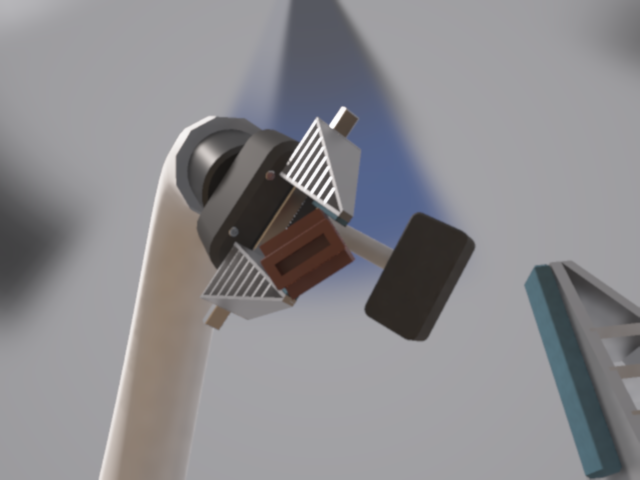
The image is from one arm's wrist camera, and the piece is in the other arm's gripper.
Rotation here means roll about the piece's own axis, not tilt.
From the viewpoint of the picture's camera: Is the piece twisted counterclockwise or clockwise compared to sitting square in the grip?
clockwise
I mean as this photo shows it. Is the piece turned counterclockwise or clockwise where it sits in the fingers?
clockwise
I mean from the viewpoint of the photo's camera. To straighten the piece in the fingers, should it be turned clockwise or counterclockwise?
counterclockwise
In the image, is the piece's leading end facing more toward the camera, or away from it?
toward
